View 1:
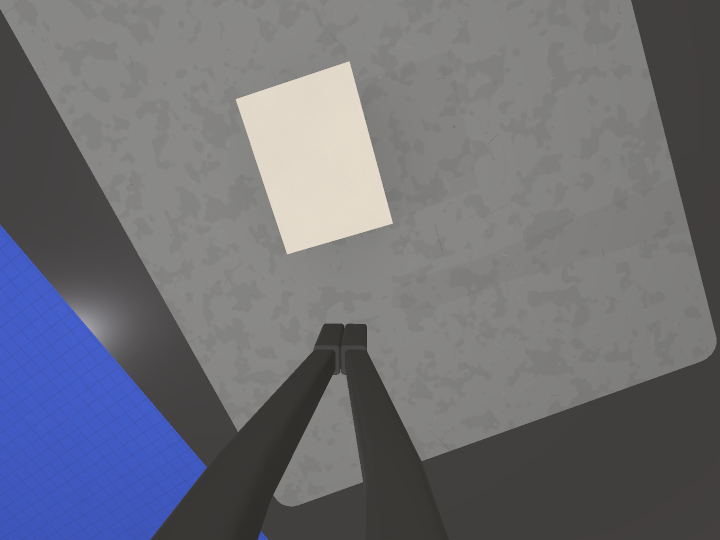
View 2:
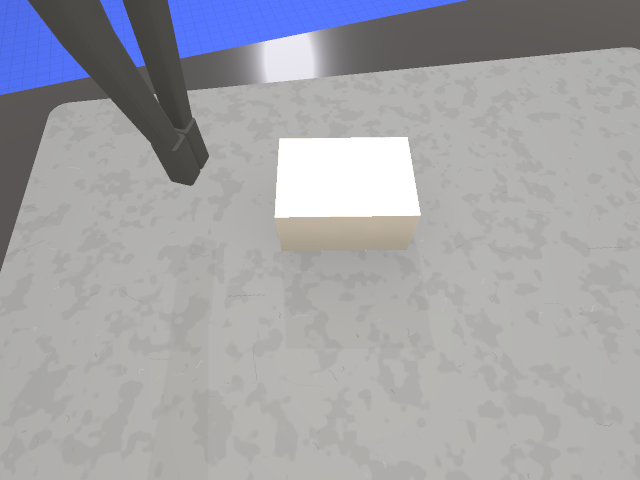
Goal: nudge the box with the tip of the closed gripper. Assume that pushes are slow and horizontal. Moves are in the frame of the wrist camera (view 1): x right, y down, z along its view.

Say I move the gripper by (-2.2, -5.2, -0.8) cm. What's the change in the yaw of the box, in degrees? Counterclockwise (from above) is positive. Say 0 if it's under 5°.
-18

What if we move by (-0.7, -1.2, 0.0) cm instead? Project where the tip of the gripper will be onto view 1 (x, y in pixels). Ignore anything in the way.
(330, 310)
